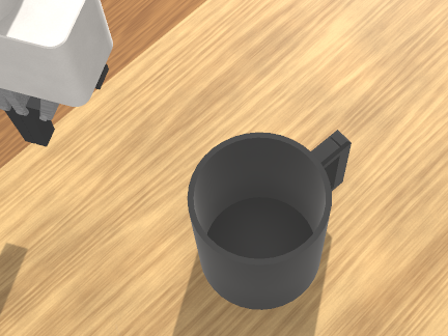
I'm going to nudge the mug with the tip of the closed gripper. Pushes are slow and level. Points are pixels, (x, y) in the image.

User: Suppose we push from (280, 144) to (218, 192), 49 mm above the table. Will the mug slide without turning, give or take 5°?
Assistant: No
